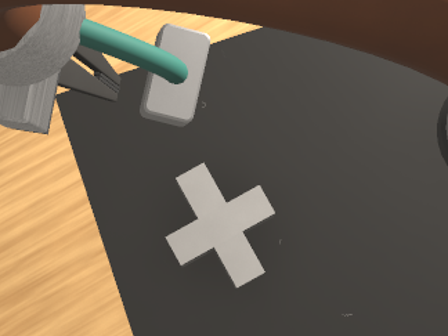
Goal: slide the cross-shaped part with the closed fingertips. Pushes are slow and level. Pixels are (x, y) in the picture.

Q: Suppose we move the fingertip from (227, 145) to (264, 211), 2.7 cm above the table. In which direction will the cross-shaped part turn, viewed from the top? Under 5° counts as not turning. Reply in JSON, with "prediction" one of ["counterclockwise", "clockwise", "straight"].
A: {"prediction": "clockwise"}

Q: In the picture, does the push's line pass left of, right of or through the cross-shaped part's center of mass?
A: Right of it

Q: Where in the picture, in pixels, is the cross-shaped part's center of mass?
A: (220, 227)

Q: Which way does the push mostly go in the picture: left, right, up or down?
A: down
